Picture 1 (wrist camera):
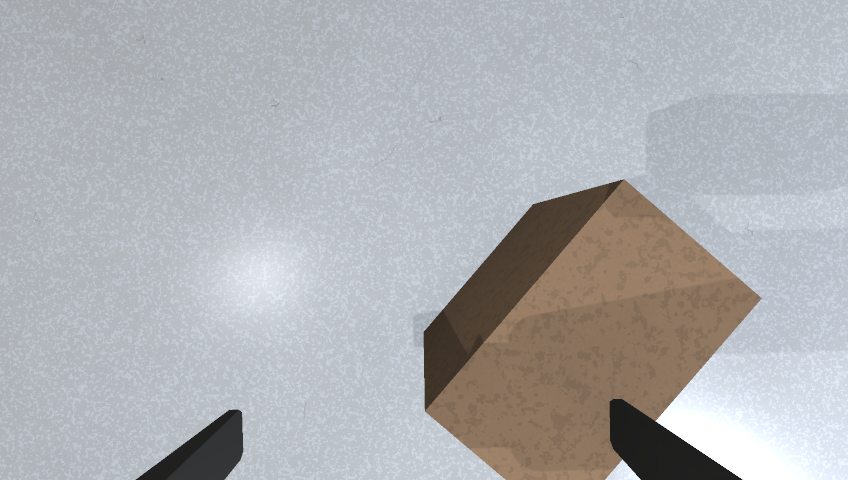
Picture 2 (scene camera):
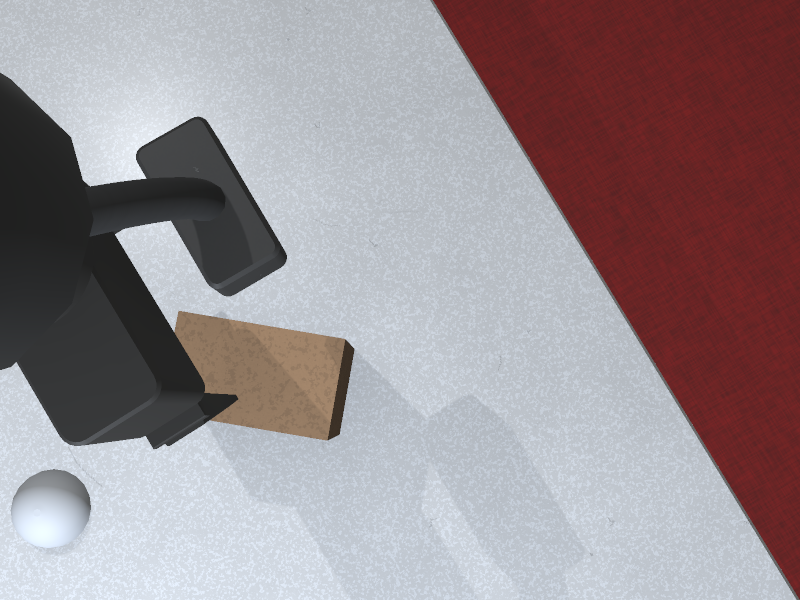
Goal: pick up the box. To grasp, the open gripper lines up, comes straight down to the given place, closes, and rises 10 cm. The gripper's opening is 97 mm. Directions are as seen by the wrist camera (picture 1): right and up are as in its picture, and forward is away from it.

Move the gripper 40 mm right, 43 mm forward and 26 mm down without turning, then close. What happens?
It slips out as the fingers close.

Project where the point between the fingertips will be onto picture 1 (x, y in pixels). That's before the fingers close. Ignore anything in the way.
(530, 438)
